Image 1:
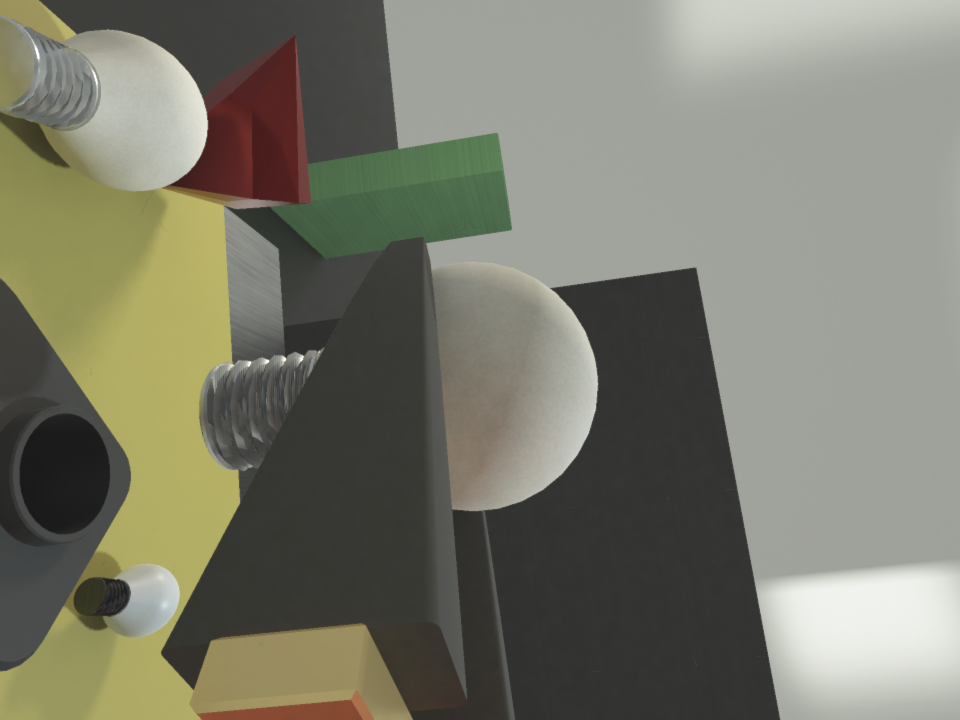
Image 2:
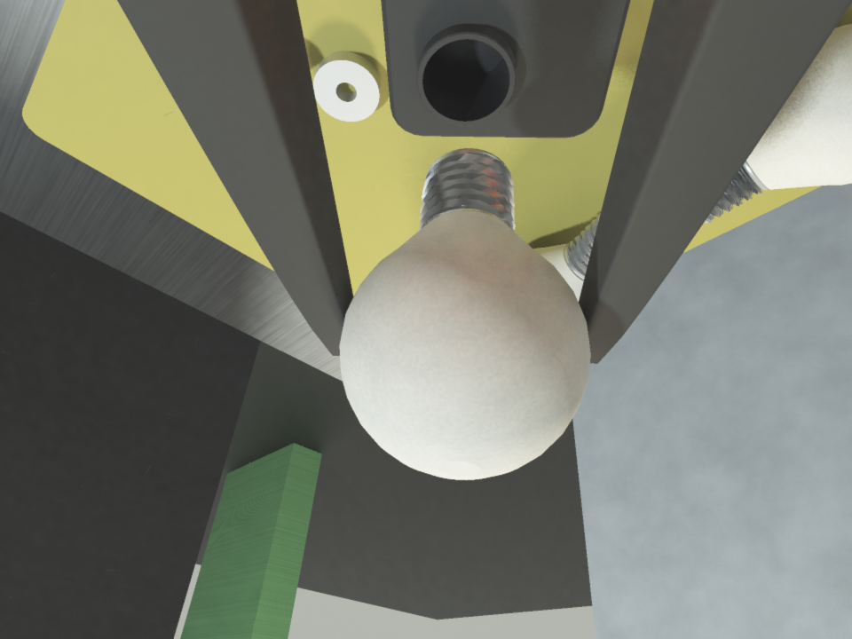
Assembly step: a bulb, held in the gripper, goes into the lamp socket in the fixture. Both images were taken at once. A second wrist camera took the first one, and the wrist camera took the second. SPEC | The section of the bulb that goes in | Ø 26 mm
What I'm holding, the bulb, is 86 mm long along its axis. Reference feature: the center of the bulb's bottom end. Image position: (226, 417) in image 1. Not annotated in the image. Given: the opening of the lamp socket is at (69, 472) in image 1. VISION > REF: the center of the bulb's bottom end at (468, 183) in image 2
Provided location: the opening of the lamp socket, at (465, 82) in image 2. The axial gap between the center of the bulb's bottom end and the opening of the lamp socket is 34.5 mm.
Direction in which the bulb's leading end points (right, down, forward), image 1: [-0.99, 0.13, 0.09]
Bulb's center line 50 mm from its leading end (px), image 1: (436, 390)
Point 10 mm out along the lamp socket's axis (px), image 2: (465, 101)
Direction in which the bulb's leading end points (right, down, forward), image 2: [0.06, -0.80, 0.60]

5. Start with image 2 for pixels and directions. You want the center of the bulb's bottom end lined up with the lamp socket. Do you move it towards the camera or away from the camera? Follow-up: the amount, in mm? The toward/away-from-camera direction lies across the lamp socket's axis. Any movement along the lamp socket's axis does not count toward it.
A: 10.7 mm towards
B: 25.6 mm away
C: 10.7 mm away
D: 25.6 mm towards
A

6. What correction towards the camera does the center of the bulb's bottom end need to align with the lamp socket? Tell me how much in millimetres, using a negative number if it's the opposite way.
10.7
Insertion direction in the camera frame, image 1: [-0.99, 0.13, 0.09]
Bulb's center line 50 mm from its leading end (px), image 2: (463, 322)
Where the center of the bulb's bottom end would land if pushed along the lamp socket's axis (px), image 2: (469, 113)
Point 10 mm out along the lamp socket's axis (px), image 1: (110, 467)
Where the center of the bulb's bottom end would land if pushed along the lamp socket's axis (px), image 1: (88, 435)

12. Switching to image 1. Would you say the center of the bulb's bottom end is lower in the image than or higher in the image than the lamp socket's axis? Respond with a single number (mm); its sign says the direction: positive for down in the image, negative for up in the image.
-8.1

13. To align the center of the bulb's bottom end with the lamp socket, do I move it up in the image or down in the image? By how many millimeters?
Down, 8.1 mm
